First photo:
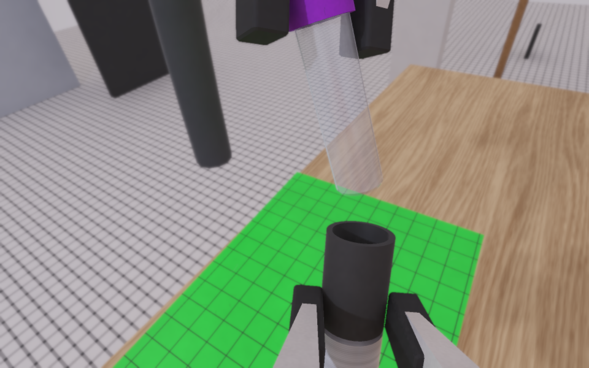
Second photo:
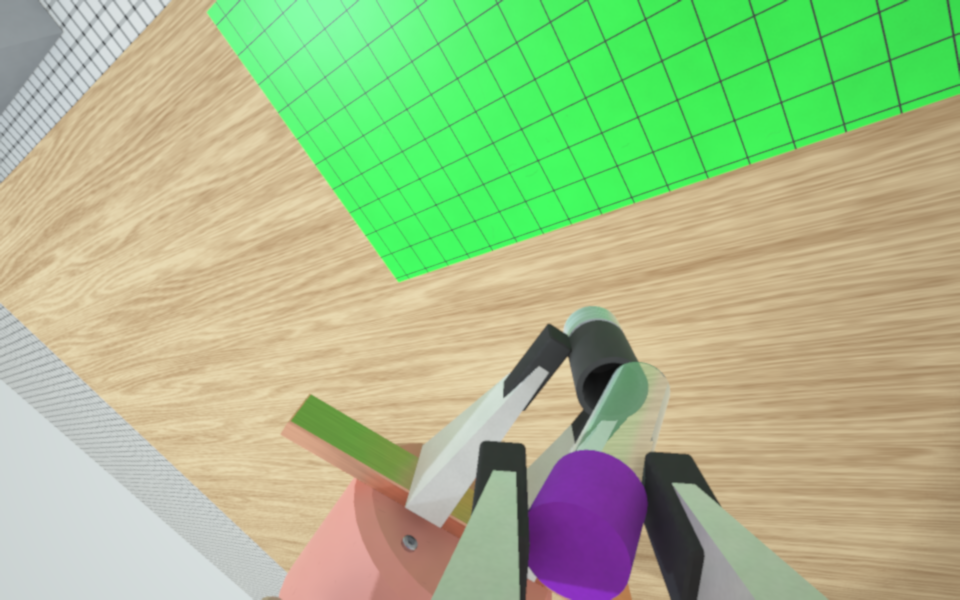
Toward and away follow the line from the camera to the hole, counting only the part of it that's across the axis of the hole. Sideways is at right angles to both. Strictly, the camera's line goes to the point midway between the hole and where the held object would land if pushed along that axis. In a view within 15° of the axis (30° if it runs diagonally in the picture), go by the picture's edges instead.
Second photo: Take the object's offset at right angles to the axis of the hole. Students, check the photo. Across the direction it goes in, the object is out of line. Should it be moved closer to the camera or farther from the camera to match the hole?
Farther
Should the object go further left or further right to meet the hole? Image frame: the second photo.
left
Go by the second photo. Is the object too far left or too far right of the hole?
right
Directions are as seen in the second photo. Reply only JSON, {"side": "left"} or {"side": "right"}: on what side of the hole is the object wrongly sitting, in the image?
{"side": "right"}
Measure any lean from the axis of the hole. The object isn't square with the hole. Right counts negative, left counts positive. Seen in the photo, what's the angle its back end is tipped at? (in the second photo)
19°
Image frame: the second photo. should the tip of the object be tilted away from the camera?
no
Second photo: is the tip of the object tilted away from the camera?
yes
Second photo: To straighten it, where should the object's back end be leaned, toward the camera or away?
It should be leaned away from the camera.
